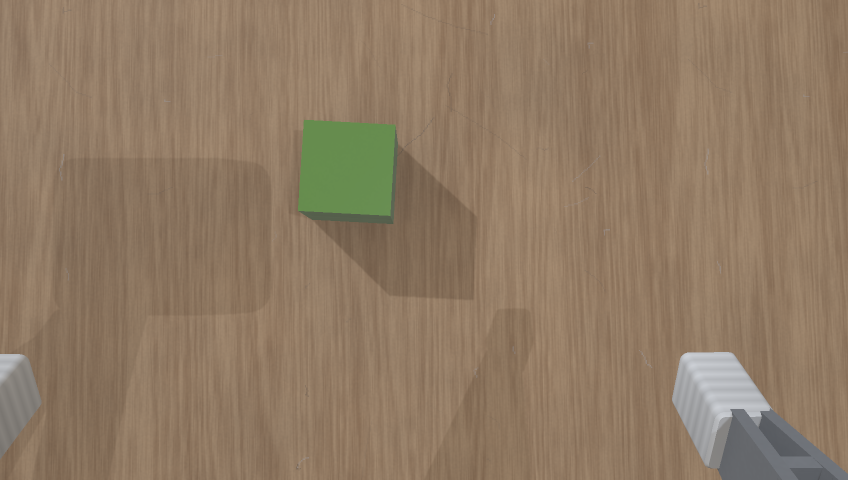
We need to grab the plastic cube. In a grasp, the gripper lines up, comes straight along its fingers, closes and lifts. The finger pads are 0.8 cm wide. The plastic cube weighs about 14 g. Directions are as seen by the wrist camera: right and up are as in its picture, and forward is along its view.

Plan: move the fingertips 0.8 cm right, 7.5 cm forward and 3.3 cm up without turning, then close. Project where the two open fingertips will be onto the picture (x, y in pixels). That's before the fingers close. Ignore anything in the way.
(216, 207) and (604, 207)

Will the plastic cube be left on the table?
Yes.
